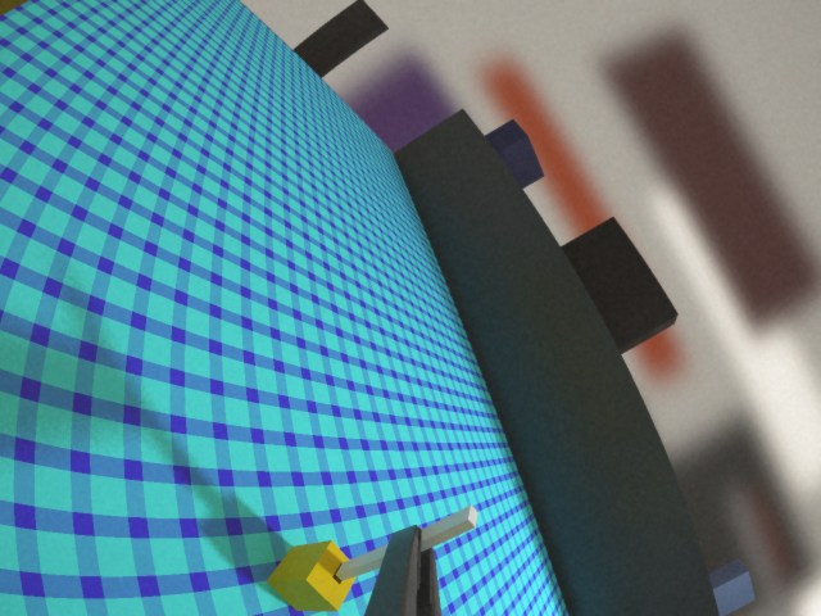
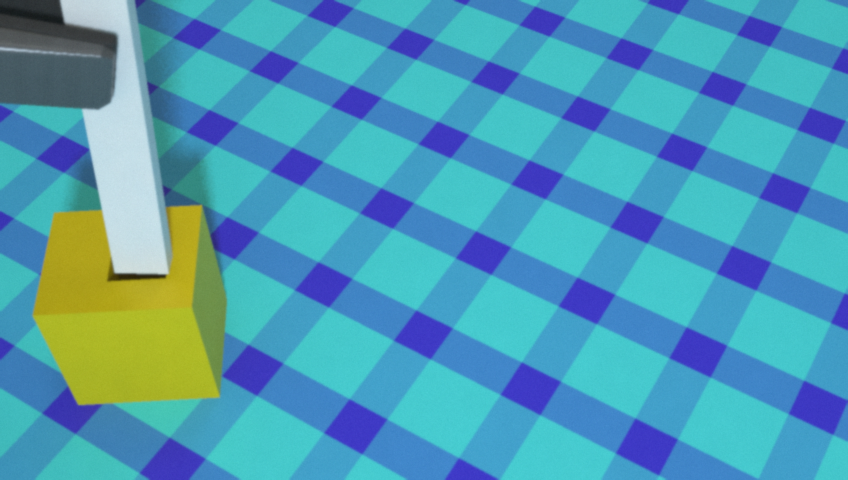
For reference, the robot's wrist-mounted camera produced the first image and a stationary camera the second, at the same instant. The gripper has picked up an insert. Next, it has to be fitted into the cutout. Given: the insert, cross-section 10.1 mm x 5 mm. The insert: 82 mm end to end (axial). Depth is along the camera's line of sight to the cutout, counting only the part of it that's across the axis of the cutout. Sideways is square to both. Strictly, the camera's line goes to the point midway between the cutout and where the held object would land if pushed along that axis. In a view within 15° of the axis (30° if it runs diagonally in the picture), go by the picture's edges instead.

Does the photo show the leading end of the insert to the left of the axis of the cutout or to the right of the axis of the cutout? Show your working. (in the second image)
Leading end at (144, 264), cutout at (138, 267)
Gap along the axis ≈ 0.9 mm
Pushed straight in, it lands at (144, 267)
Its miss has a component of 6.4 px to the right
Scale that way ≈ 5.37 px/mm
Offset = 6.4 / 5.37 = 1.2 mm
Answer: Right
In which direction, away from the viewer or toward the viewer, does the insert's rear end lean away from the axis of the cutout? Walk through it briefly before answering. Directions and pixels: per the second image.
If it were straight, the insert would be seen about 40° from end-on
It's seen about 48° from end-on
Its rear end leans 48 - 40 = 8° away from the viewer, so its leading end points toward the viewer
Answer: Away
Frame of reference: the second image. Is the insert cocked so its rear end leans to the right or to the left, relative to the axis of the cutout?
Right
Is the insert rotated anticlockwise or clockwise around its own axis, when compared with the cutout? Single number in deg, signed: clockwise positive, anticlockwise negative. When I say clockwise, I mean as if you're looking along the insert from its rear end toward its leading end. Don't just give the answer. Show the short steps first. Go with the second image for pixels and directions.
Across its leading end, its midline runs from (117, 263) to (170, 264)
Matched to the cutout, that would run from (117, 264) to (170, 264)
So it's rolled about 2° clockwise
Answer: 2
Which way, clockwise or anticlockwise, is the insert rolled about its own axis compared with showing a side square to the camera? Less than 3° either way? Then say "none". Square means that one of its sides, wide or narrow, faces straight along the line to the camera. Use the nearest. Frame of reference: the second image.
Clockwise
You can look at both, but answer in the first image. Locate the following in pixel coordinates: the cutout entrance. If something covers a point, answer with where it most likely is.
(340, 573)
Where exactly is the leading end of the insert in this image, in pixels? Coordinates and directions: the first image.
(342, 571)
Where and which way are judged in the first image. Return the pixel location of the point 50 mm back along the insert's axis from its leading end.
(415, 543)
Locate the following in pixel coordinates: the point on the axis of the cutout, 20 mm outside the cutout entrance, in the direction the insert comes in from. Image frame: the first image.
(369, 569)
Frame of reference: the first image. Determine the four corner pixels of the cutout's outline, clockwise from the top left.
(341, 562), (348, 569), (339, 584), (332, 577)
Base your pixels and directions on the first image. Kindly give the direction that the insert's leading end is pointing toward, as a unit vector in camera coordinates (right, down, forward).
[-0.75, 0.61, 0.25]
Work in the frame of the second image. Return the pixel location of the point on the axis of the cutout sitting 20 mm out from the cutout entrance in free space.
(113, 198)
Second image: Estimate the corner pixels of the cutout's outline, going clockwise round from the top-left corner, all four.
(110, 256), (168, 253), (165, 278), (106, 281)
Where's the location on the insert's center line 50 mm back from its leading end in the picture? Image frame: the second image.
(104, 37)
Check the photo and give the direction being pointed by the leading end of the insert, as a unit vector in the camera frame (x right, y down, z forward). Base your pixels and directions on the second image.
[-0.05, 0.74, 0.67]
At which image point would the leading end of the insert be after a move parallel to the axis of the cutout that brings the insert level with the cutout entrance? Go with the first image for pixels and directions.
(341, 571)
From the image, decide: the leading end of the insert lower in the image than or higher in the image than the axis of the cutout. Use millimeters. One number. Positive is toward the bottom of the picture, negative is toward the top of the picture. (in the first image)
-0.8
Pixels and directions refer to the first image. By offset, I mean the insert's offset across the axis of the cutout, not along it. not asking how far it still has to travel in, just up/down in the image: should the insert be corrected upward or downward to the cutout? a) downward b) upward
a
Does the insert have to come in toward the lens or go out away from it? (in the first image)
in
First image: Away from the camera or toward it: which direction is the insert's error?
Away from the camera.
